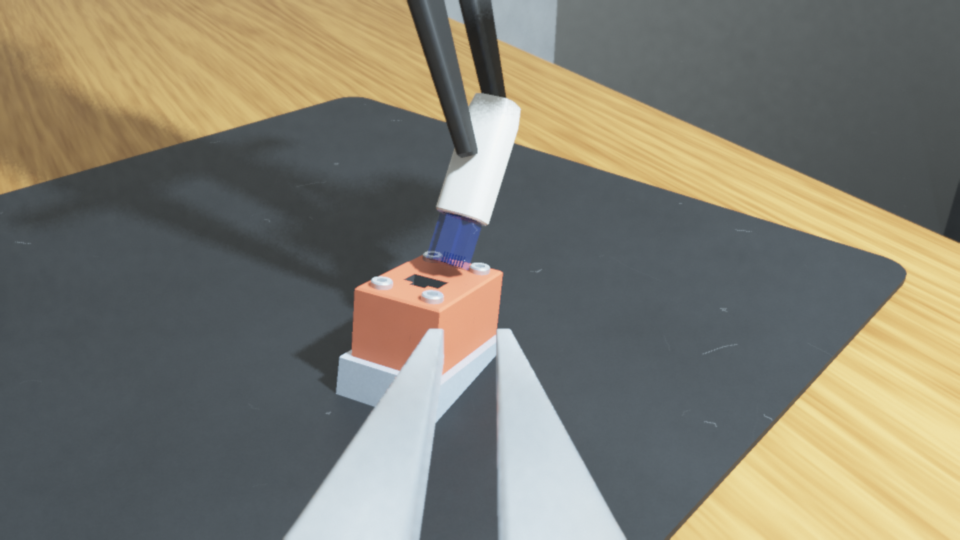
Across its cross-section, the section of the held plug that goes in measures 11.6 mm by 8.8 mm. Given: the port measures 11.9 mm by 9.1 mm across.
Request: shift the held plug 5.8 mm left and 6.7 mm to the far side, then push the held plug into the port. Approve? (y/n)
No. That move goes the wrong way. Tilt the held plug's back end 13 degrees left and 22 degrees to the near side, pivoting on its tip. Shift the held plug 5.8 mm left and 6.7 mm to the near side. Then slide it straight in.
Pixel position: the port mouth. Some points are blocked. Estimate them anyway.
[426, 281]
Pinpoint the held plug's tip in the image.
[446, 264]
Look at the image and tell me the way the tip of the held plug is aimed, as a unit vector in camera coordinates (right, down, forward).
[-0.29, 0.95, -0.06]
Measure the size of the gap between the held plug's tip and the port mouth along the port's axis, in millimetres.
3.4 mm
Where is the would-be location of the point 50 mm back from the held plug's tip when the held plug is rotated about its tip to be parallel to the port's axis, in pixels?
[460, 99]
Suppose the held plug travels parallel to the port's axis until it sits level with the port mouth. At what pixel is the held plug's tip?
[446, 275]
